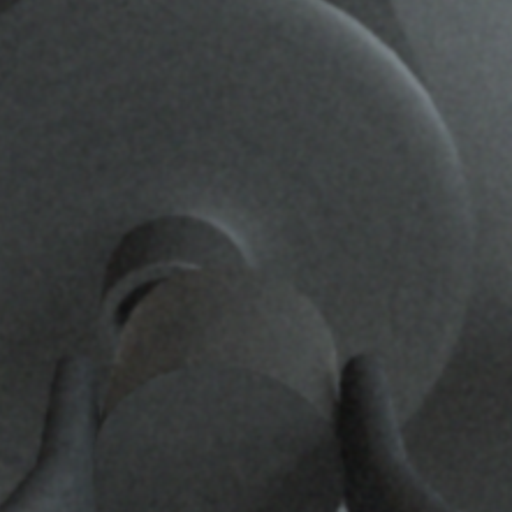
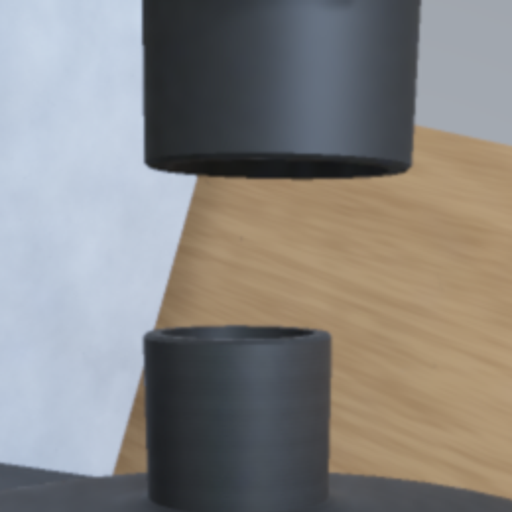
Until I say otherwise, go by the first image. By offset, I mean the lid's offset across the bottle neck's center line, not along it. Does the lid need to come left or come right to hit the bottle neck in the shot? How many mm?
Left, 5 mm

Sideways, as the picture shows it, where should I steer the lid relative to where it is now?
Further left

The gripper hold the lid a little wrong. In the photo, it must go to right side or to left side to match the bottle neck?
Left side

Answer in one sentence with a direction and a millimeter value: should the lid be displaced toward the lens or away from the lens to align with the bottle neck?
It should be displaced 3 mm away from the lens.

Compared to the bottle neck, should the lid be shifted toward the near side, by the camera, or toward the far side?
Toward the far side, 3 mm.

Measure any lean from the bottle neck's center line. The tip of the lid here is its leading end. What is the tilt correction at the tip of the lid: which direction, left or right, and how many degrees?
Left, 2°

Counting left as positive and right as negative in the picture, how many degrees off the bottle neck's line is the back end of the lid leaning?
2°

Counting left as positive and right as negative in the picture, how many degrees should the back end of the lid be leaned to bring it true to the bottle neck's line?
-2°
